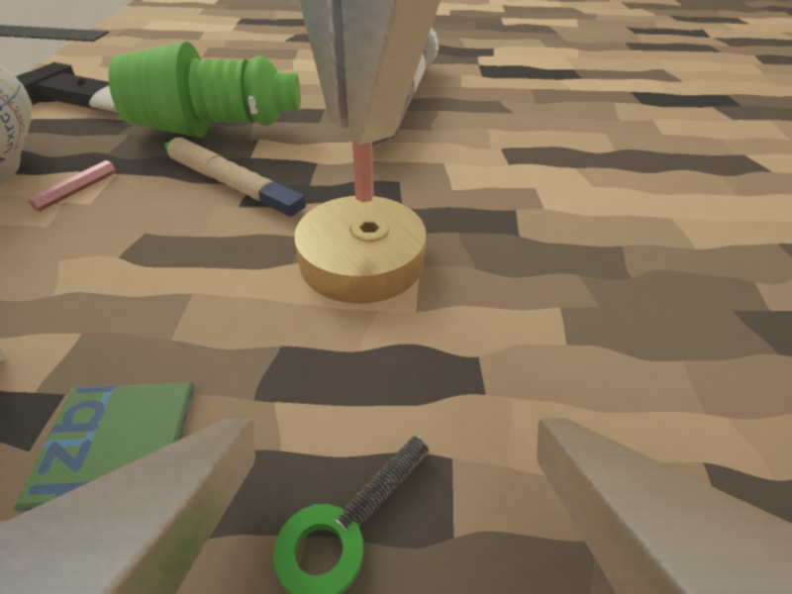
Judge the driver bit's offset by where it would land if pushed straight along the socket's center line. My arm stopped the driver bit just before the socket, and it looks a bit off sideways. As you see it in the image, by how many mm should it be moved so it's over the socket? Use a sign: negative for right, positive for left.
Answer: -1 mm
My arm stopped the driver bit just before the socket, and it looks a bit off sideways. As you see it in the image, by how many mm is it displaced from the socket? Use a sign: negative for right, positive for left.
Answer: +1 mm
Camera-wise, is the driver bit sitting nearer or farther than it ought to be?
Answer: nearer
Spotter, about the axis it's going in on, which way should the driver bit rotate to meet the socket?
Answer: Clockwise
